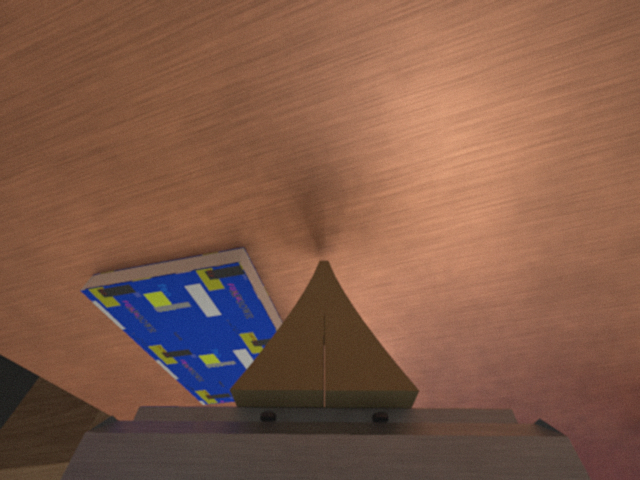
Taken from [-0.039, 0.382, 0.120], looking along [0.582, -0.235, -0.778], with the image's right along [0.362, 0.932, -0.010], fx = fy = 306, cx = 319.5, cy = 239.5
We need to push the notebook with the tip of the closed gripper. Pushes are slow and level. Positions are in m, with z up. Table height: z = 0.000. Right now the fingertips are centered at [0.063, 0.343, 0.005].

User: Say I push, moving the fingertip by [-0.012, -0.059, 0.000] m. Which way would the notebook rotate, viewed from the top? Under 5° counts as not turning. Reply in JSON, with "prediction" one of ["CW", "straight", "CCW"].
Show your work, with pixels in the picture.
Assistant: The push goes from [323, 263] to [214, 276].
In the picture, it goes mostly left.
The center of mass is at [219, 343].
The push's line passes above the center of mass.
Pushing left, above the center of mass, turns it counterclockwise.
Answer: {"prediction": "CCW"}
